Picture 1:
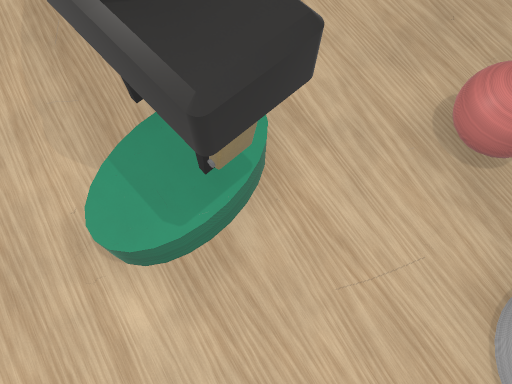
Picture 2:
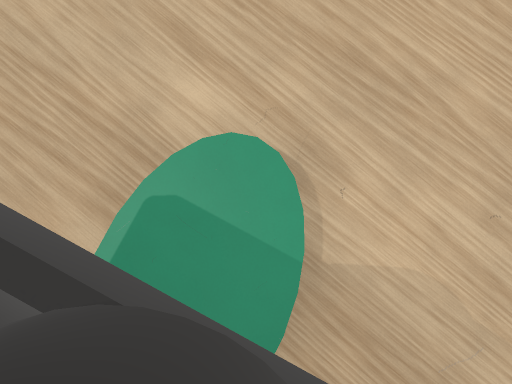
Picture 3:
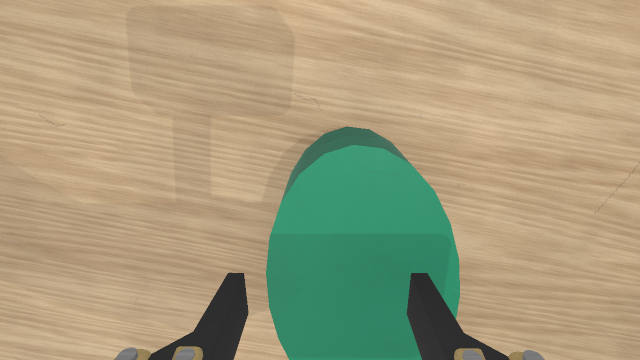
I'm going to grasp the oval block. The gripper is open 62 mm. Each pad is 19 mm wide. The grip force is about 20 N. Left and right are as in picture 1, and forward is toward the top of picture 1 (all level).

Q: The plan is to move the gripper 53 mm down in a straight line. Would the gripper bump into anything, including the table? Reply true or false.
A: true
